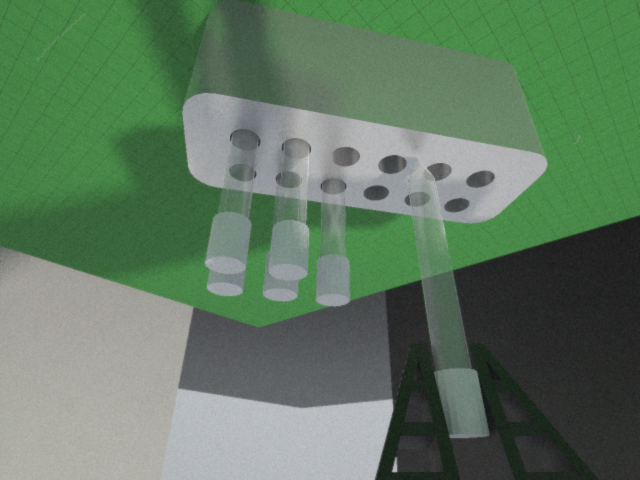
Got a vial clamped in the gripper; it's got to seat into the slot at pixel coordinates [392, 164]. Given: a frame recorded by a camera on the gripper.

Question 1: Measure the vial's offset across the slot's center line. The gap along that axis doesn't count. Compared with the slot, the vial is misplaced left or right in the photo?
Right
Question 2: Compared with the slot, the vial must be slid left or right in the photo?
Left
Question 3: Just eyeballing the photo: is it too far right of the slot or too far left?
It's too far right.
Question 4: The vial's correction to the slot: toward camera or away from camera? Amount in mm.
Away from camera, 2 mm.
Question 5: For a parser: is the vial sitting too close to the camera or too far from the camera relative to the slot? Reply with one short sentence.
It is too close to the camera.
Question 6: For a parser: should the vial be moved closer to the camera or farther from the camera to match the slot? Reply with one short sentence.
It should be moved farther from the camera.
